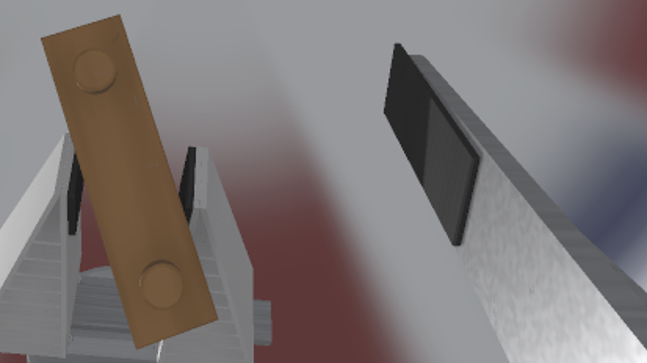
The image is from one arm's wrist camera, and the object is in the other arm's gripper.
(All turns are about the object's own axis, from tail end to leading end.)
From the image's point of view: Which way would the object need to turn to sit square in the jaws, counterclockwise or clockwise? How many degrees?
Clockwise, 24°

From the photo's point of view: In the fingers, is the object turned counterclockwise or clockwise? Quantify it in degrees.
Counterclockwise, 24°

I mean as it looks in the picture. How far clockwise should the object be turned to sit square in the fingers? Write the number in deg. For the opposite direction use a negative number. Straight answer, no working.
+24

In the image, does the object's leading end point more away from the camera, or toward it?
Toward

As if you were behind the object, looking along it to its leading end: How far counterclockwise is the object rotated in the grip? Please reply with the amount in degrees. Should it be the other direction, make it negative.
-24
